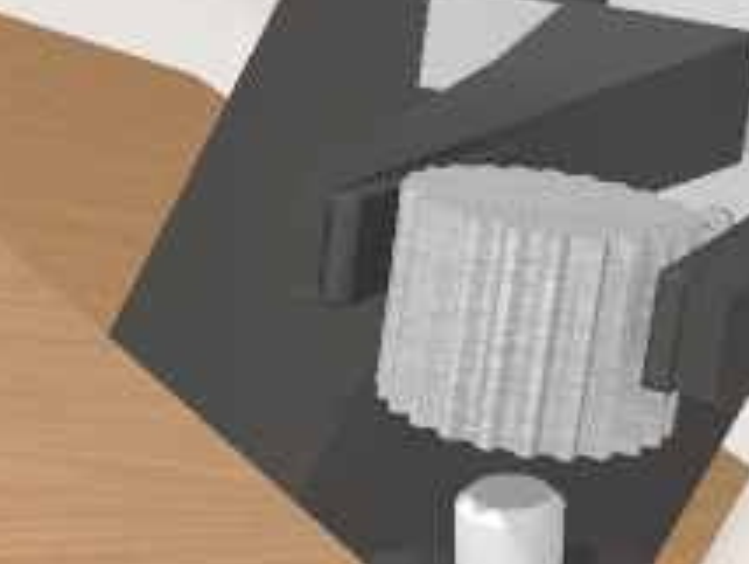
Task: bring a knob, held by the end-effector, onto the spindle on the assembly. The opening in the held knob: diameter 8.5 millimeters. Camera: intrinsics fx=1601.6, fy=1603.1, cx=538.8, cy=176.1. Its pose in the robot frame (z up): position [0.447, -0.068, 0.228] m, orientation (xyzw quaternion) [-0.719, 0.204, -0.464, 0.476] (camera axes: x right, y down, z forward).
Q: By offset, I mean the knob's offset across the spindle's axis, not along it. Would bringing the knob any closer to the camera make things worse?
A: No
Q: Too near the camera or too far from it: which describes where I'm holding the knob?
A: Too far from it.
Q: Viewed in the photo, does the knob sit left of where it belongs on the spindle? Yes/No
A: No
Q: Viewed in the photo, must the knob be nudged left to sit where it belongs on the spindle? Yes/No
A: Yes
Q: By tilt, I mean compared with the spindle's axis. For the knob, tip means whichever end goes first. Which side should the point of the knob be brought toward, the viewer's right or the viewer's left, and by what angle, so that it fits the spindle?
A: The viewer's right, 7°
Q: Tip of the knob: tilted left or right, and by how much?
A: Left by 7°
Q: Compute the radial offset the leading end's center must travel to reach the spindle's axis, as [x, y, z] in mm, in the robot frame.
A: [-2.5, -0.8, -0.7]
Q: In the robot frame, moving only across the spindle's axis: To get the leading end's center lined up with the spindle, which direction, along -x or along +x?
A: -x
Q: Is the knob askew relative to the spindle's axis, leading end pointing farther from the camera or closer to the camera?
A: Closer
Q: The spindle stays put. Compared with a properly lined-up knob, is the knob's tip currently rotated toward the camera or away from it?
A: The tip is rotated 3° toward the camera.
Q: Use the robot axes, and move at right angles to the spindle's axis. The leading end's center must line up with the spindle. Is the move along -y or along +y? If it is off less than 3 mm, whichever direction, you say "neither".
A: neither
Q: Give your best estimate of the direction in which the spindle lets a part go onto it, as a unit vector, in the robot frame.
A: [0.34, -0.31, -0.89]
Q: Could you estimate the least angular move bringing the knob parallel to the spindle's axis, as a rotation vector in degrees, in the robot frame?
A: [-4, -6, 0]
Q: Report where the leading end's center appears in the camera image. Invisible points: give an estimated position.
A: [525, 401]
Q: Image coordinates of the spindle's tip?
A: [510, 491]
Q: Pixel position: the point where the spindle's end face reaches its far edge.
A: [511, 473]
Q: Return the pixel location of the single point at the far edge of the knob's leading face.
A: [524, 358]
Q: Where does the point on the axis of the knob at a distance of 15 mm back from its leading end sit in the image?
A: [553, 211]
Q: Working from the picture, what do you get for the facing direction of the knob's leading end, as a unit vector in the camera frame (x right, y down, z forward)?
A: [-0.14, 0.97, 0.20]
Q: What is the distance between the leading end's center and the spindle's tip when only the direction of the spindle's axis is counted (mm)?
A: 6.3 mm
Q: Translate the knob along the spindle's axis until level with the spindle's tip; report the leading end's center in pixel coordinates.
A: [523, 477]
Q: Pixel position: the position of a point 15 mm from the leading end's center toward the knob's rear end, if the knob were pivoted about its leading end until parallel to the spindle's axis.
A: [529, 211]
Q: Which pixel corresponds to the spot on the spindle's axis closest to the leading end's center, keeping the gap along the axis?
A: [512, 413]
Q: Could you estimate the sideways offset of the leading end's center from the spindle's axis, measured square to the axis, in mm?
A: 2.7 mm
